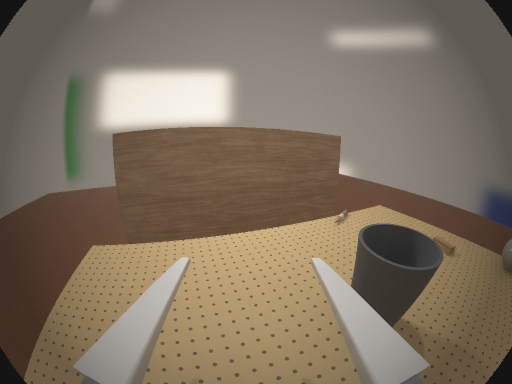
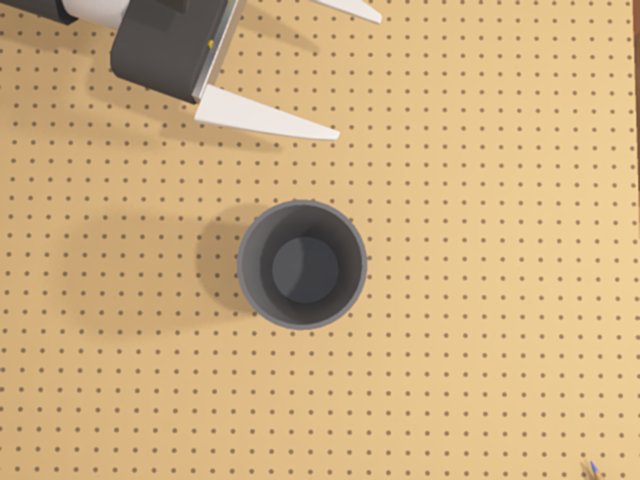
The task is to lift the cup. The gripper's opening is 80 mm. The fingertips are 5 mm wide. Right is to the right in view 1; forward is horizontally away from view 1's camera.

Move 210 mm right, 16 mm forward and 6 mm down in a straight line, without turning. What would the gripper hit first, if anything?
The cup
